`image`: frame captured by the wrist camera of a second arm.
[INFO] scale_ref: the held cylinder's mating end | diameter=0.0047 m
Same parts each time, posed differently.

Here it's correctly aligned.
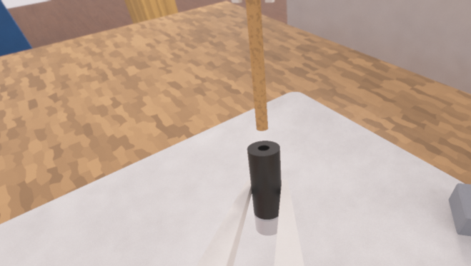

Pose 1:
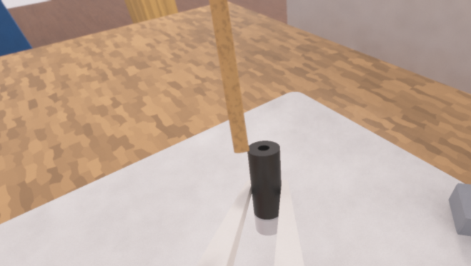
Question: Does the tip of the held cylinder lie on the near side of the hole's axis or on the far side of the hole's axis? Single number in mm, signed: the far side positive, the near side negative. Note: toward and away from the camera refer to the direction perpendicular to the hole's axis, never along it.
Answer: -26.2
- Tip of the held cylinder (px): (241, 151)
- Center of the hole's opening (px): (263, 147)
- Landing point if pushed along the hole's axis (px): (245, 186)

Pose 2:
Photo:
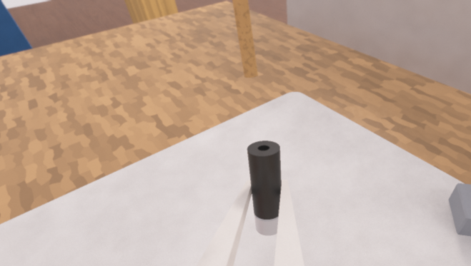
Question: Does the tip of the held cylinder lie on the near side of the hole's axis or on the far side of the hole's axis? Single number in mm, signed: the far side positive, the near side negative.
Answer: -2.4
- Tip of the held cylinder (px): (251, 75)
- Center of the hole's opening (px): (263, 147)
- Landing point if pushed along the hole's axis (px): (257, 151)

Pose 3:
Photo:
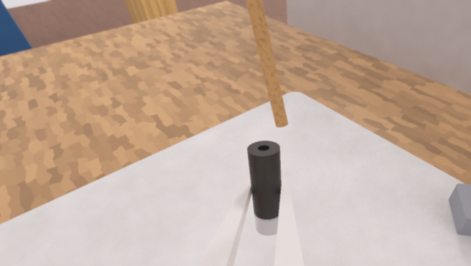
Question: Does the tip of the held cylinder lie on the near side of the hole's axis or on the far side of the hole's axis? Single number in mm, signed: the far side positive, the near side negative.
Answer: -6.6
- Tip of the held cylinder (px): (282, 124)
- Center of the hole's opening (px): (263, 147)
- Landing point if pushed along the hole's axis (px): (282, 154)

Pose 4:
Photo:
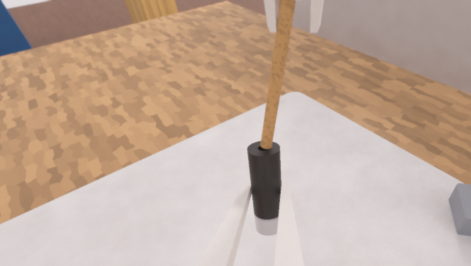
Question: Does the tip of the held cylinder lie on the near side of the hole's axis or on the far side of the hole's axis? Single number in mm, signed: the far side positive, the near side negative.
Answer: -0.3
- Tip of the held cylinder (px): (266, 145)
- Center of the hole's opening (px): (263, 147)
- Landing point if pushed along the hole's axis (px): (266, 148)

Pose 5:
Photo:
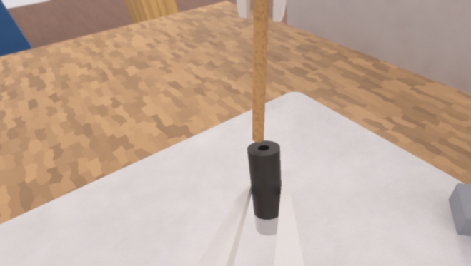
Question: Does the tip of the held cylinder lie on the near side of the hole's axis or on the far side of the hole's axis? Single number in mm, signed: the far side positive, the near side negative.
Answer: -0.6
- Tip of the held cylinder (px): (258, 139)
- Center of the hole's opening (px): (263, 147)
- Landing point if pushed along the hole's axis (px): (258, 148)

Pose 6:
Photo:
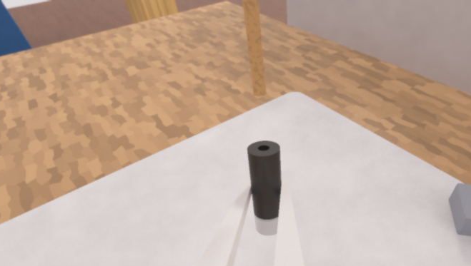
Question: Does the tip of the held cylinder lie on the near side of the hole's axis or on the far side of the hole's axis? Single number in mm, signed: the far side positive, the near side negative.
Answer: 0.0
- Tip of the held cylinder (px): (259, 93)
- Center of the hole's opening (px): (263, 147)
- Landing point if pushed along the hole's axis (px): (263, 147)

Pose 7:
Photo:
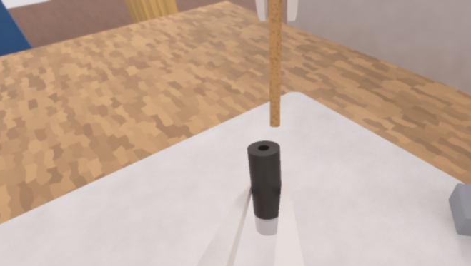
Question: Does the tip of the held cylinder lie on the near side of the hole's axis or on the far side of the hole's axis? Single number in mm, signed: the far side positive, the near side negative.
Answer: 18.3
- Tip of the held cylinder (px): (274, 125)
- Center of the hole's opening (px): (263, 147)
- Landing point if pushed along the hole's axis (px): (275, 128)
